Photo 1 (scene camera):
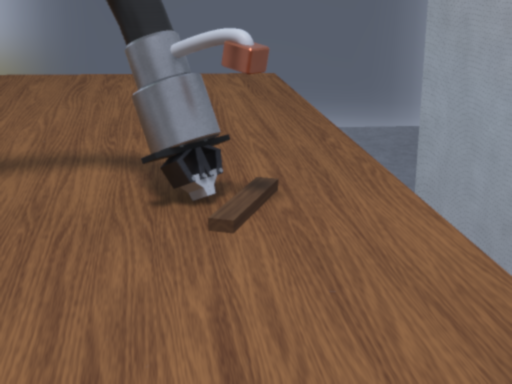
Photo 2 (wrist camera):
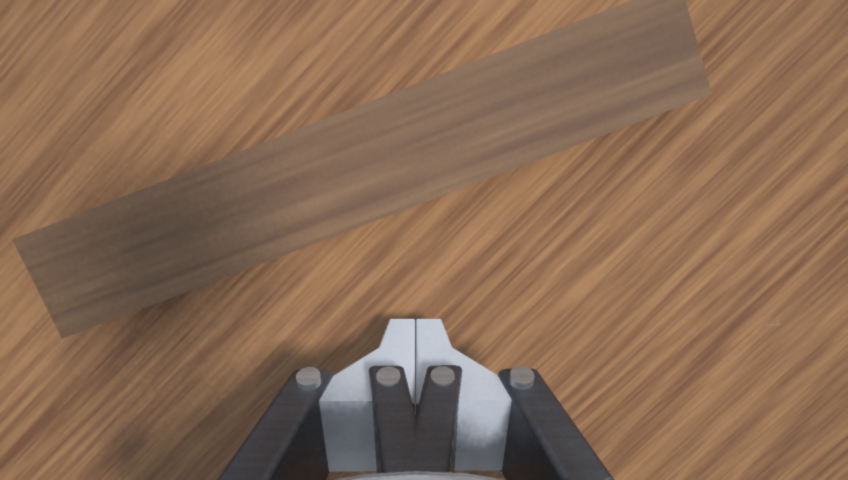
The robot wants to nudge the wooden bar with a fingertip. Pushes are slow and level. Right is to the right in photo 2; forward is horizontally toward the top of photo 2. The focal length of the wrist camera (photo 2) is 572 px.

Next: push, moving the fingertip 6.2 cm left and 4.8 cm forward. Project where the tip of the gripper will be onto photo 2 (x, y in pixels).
(125, 142)

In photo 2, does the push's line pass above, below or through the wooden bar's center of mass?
Below it

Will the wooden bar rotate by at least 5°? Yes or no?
Yes
